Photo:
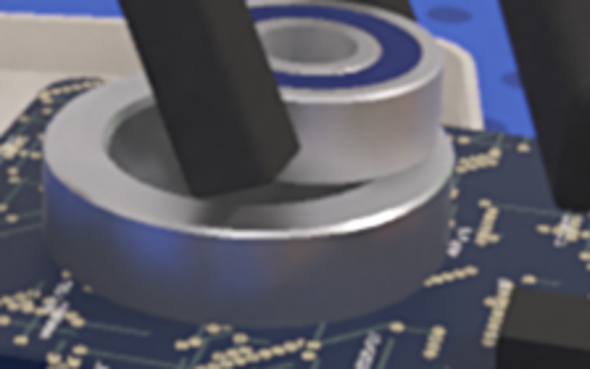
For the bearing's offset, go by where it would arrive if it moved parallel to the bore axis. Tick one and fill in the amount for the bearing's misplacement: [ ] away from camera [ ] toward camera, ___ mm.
Away from camera, 4.1 mm
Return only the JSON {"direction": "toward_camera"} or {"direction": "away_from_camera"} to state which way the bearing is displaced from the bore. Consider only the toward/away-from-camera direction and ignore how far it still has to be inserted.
{"direction": "away_from_camera"}
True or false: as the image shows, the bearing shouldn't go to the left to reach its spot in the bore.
False
